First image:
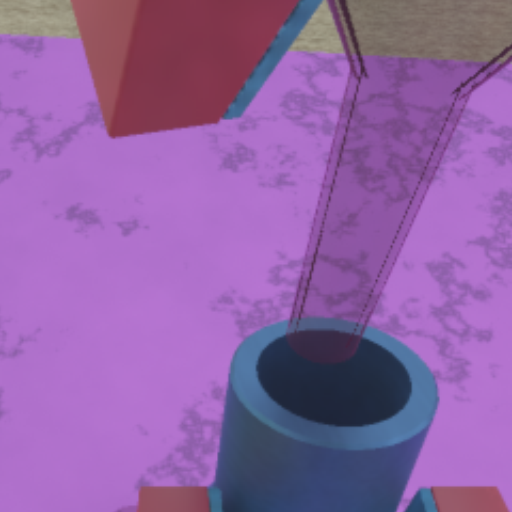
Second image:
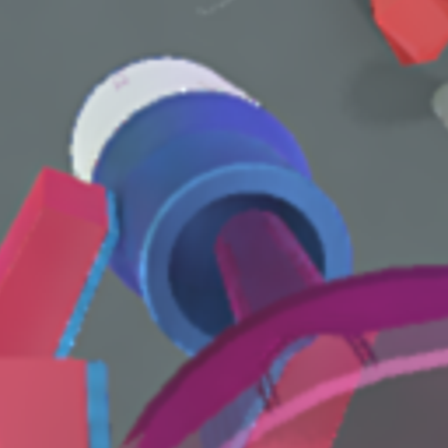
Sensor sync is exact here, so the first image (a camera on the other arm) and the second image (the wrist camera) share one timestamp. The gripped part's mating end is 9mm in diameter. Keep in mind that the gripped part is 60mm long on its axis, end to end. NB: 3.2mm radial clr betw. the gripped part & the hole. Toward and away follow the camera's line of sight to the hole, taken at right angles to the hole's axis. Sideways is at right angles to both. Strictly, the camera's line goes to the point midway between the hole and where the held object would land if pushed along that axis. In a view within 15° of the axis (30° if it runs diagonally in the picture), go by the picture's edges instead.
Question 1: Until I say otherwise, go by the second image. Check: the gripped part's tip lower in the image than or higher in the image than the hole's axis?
higher
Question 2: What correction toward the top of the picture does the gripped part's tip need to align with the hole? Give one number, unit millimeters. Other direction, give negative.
-3
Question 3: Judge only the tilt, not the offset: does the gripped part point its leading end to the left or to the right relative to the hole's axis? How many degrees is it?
0.4 degrees right
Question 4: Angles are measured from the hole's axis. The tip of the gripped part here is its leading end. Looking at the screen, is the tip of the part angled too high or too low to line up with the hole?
Too high
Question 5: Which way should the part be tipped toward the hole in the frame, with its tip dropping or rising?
dropping
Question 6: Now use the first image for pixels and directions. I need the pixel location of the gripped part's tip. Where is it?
x=321, y=338
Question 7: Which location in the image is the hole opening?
x=332, y=374
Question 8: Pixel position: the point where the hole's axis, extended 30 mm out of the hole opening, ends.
x=411, y=71
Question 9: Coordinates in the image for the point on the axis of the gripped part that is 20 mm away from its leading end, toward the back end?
x=380, y=165
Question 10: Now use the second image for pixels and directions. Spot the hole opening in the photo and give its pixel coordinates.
x=246, y=269
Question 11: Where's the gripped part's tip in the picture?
x=253, y=246
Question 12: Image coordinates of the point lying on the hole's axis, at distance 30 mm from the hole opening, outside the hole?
x=321, y=374
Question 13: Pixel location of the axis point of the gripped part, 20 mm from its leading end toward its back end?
x=297, y=335
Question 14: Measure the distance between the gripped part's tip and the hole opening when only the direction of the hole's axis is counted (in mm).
2
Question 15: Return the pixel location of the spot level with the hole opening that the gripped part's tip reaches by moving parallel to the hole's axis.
x=248, y=239
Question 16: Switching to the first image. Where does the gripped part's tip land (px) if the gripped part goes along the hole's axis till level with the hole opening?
x=317, y=357
